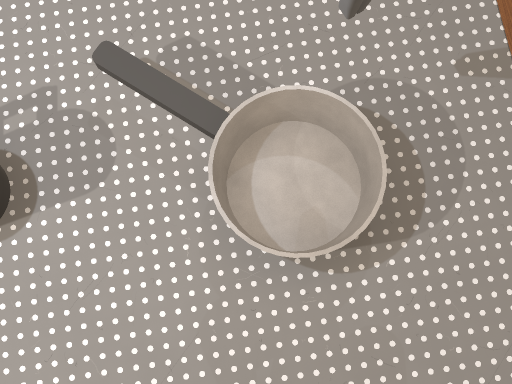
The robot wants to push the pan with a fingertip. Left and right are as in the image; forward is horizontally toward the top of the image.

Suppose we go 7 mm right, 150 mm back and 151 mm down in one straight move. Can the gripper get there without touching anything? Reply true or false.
false
